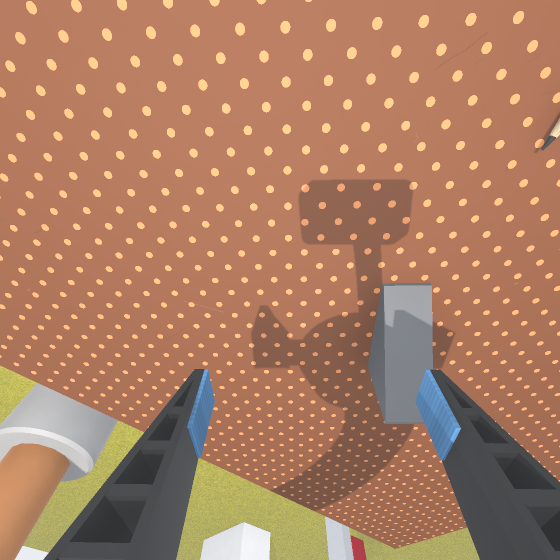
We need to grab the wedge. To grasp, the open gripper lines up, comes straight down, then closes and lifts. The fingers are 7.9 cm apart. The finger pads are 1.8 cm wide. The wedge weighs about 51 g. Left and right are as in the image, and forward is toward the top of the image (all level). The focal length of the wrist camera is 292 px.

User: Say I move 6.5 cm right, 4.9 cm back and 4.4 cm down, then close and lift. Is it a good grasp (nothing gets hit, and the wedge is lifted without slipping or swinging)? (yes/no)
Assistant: no

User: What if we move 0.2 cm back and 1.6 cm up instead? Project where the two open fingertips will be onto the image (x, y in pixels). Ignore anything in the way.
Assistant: (202, 426) and (436, 427)

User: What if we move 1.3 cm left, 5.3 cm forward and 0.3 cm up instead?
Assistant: (140, 266) and (424, 264)

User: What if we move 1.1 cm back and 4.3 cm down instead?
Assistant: (232, 332) and (382, 332)

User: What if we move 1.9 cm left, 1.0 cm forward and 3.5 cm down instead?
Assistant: (184, 308) and (353, 307)

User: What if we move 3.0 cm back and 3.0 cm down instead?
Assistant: (231, 376) and (383, 376)

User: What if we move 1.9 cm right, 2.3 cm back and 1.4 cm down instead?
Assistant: (265, 392) and (437, 393)

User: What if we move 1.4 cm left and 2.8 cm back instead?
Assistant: (186, 426) and (369, 427)
